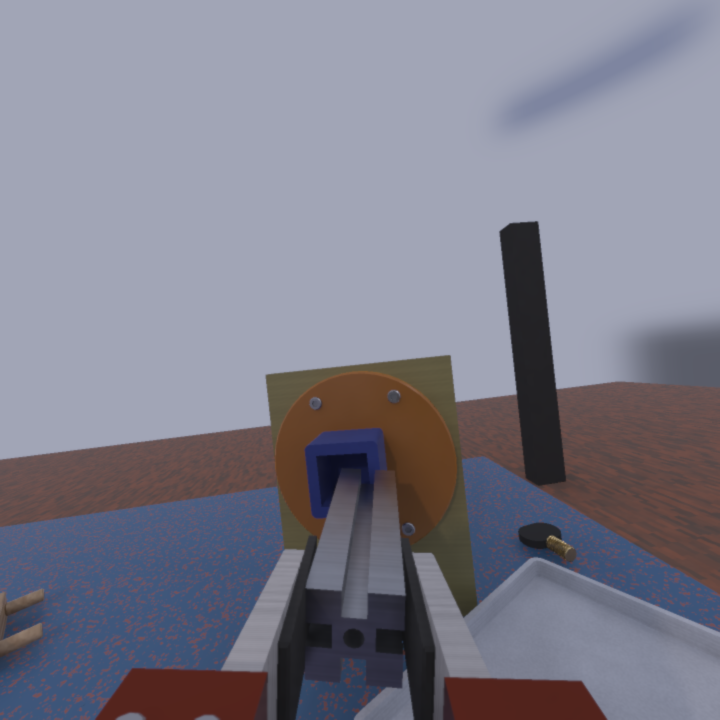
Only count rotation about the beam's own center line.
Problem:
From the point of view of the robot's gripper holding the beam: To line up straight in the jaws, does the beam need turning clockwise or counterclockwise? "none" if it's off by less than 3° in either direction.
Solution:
none
